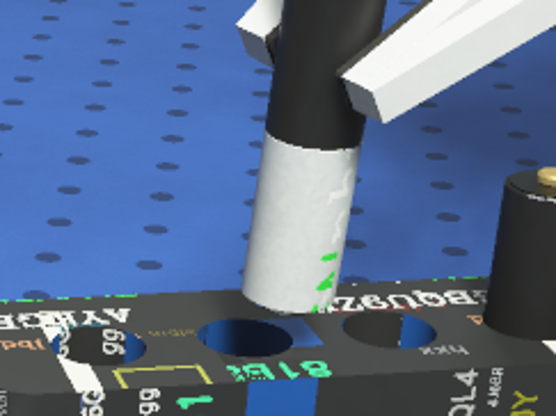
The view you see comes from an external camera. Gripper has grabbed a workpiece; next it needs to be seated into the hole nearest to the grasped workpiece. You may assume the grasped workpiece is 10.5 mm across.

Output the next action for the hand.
Swing the workpiece's top 3° to the left, pivoting on its leading end. Move the workpiece 4 mm to the left and 3 mm away from the viewer. Then push it straight in.
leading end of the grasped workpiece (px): (287, 295)
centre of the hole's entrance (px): (245, 337)
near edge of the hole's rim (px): (242, 356)
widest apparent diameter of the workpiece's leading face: 91 px
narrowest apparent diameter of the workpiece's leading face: 37 px
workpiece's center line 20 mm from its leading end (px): (314, 127)
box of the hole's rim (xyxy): [198, 318, 293, 357]
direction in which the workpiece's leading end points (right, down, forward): [-0.06, 0.87, 0.49]
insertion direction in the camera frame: [-0.01, 0.89, 0.45]
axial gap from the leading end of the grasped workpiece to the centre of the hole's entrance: 7 mm
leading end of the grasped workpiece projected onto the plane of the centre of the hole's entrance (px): (281, 350)
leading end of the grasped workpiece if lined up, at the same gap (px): (250, 283)
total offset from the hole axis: 5 mm
